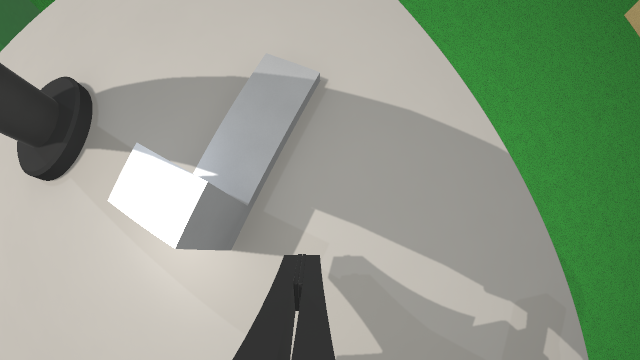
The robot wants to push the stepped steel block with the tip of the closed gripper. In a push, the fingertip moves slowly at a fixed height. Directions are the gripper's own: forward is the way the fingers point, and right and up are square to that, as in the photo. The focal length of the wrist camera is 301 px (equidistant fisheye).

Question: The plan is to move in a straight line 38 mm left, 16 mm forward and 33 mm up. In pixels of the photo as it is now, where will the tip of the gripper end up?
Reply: [223, 187]

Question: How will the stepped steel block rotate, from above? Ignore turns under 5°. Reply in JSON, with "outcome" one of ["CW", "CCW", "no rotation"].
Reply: {"outcome": "no rotation"}

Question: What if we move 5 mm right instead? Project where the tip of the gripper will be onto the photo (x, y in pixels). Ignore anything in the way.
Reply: [313, 266]
